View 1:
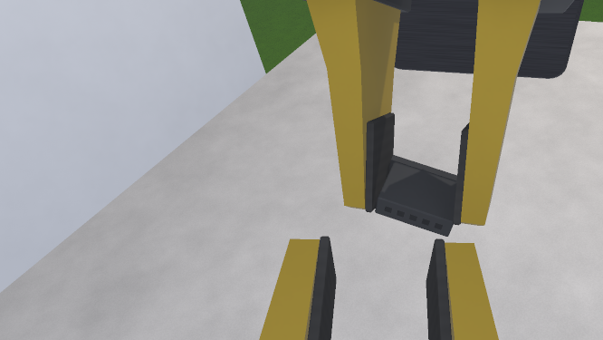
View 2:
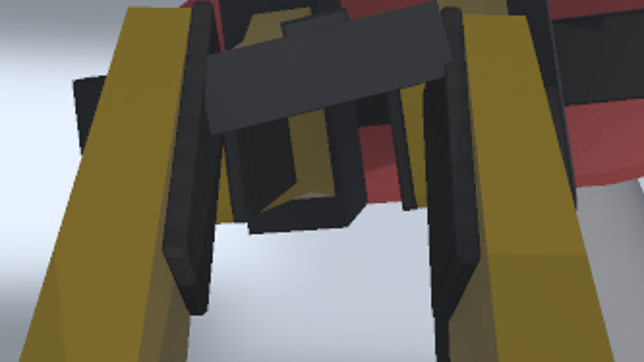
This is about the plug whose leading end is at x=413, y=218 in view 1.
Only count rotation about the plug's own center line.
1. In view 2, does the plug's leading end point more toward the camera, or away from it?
away

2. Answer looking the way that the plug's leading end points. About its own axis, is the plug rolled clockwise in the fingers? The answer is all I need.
no

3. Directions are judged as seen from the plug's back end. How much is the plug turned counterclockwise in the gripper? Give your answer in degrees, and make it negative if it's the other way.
15.1

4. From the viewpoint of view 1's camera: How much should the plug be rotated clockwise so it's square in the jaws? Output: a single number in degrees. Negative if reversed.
-15.1

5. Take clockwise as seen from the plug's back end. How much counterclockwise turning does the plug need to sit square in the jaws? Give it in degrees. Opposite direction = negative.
-15.1
